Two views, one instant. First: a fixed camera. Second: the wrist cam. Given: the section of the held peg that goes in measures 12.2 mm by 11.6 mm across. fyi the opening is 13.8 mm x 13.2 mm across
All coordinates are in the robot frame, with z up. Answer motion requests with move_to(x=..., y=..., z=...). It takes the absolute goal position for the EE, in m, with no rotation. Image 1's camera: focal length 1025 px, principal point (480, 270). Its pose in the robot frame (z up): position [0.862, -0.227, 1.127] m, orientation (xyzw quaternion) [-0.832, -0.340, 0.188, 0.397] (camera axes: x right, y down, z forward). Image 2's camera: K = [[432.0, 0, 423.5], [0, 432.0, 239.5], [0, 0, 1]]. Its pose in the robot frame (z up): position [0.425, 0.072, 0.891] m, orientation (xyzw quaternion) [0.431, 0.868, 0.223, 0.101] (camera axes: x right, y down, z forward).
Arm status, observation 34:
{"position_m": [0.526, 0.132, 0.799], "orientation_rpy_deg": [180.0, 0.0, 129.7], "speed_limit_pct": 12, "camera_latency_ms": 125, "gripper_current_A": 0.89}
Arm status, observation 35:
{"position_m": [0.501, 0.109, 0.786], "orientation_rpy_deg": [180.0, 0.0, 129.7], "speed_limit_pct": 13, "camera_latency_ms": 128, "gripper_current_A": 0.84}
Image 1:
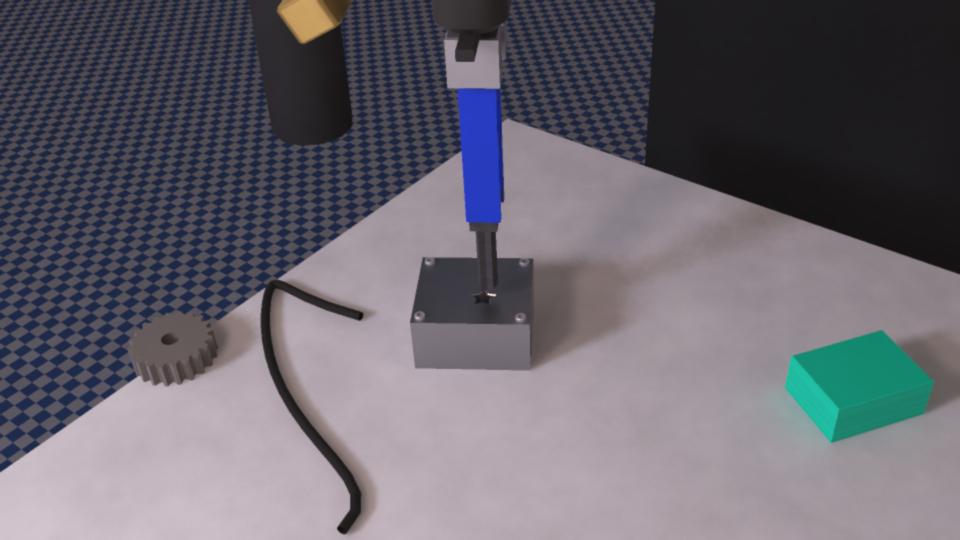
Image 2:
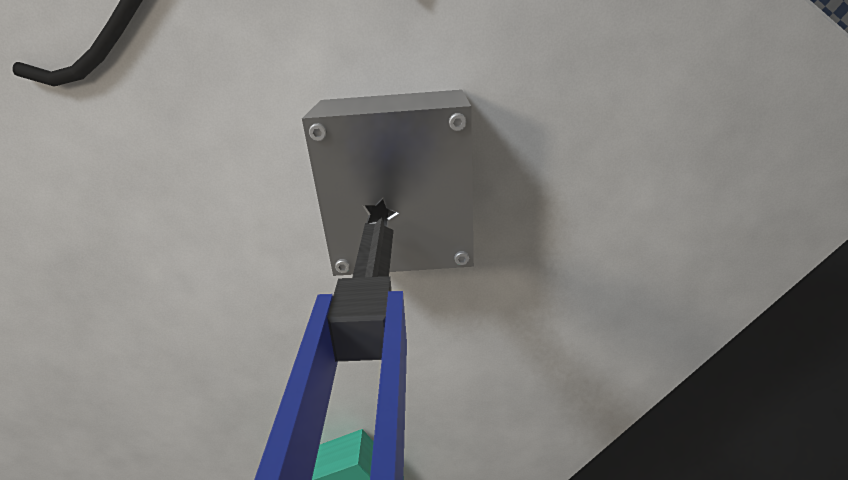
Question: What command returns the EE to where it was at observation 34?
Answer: move_to(x=0.526, y=0.132, z=0.799)
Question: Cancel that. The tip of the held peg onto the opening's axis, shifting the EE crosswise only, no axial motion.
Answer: move_to(x=0.498, y=0.107, z=0.786)
